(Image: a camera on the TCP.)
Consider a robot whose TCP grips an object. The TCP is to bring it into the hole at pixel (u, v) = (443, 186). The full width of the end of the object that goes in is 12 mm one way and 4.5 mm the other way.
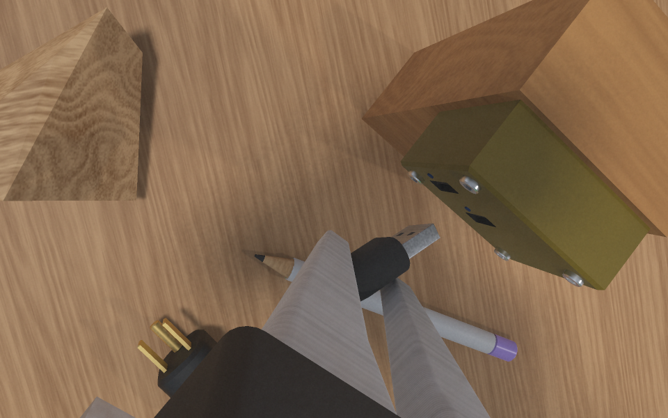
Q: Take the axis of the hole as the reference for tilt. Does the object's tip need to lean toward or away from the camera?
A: It needs to lean toward the camera.
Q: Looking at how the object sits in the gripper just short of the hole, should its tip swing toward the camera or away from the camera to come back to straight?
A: Its tip should swing 25.0° toward the camera.
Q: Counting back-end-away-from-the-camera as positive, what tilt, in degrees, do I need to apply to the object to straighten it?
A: 25.0 degrees
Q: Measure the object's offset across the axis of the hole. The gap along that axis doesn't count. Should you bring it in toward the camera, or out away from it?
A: Out away from it
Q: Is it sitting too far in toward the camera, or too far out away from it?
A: Too far in toward the camera
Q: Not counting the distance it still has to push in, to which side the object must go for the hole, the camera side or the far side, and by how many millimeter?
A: To the far side, 8 mm.
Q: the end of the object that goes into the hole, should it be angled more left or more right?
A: left
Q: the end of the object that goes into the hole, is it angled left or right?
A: right
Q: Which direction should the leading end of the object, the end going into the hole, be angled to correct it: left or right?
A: left
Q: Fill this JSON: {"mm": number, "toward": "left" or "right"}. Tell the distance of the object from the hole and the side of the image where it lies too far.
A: {"mm": 3, "toward": "right"}
